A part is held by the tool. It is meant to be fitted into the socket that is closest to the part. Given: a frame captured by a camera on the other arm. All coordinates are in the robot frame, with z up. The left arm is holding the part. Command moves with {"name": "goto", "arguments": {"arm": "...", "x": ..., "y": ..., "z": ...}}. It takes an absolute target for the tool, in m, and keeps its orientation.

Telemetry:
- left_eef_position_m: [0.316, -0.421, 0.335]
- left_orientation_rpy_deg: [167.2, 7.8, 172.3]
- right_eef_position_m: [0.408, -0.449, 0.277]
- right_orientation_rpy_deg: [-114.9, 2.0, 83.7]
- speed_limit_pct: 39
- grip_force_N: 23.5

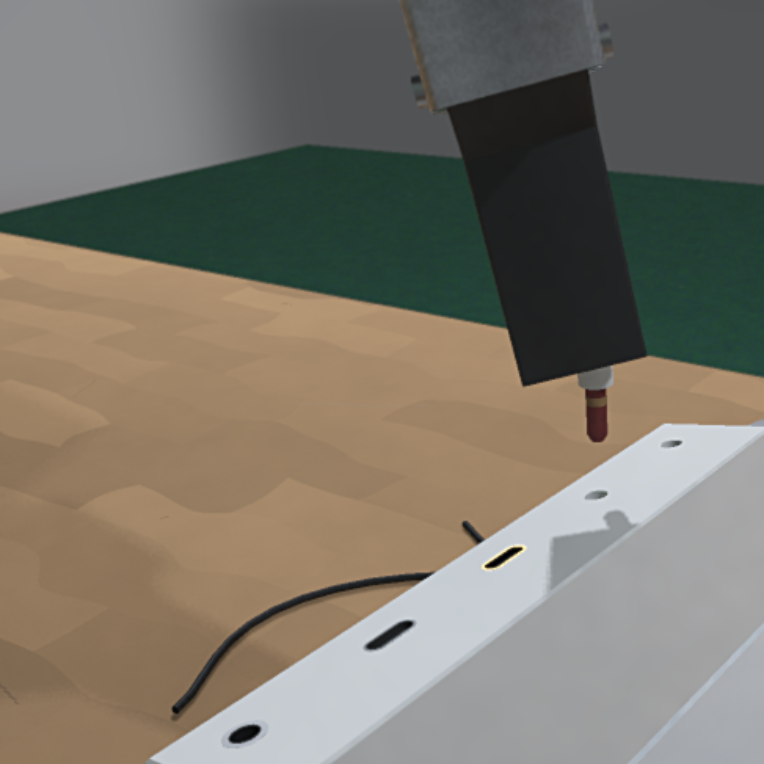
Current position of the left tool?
[0.316, -0.421, 0.335]
